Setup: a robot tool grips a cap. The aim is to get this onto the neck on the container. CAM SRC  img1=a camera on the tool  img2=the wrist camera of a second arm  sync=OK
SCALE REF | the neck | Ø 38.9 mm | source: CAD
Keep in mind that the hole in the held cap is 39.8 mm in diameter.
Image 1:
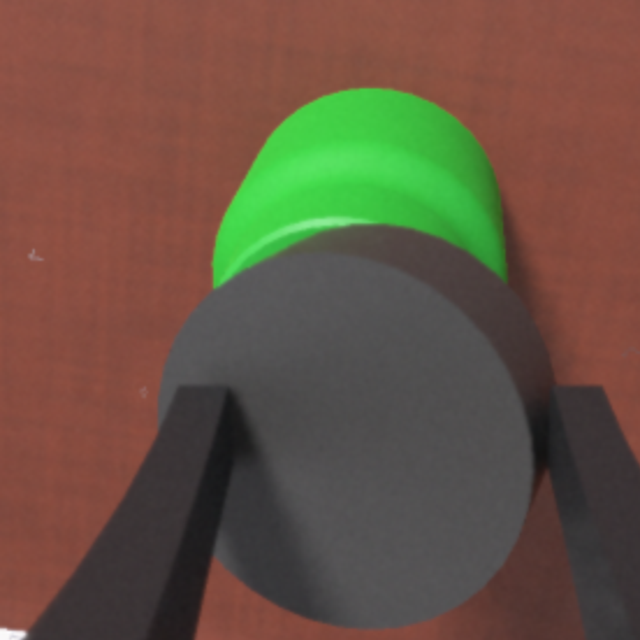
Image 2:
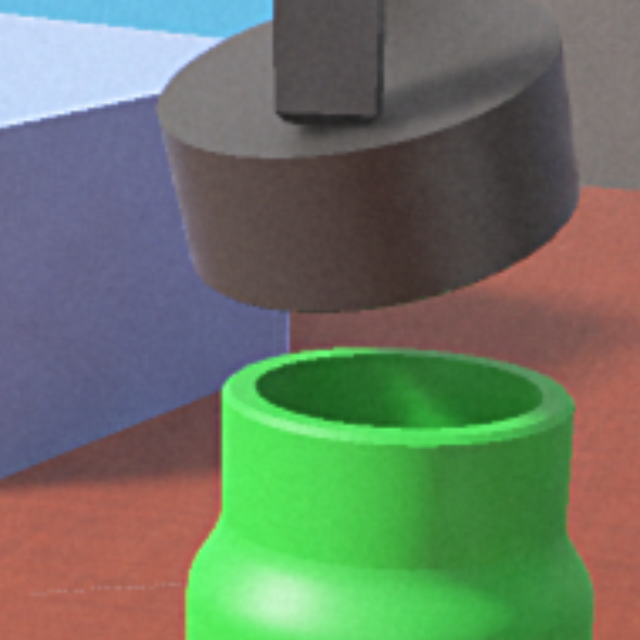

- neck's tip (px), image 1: (343, 350)
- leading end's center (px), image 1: (383, 395)
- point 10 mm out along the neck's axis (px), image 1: (335, 387)
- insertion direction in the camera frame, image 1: [0.06, -0.41, 0.91]
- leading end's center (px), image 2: (384, 220)
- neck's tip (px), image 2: (399, 389)
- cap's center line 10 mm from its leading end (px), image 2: (368, 132)
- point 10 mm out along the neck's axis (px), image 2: (402, 297)
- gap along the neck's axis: 0.0166 m
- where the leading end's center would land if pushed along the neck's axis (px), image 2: (379, 373)
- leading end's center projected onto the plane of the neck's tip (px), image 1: (391, 332)
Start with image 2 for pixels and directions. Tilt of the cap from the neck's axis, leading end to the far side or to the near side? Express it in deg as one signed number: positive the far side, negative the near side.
+13
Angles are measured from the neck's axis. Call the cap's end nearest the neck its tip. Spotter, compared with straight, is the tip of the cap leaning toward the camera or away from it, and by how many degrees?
Away from the camera, 13°
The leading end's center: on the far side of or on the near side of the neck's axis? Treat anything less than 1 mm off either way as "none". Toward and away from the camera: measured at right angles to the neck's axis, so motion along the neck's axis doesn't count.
far side
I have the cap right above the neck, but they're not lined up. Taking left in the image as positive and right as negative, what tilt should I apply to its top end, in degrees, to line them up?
-12°
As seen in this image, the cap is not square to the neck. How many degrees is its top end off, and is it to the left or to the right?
12 degrees, to the left
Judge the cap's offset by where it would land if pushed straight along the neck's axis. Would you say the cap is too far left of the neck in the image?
Yes
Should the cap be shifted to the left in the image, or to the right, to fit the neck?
It should be shifted to the right.
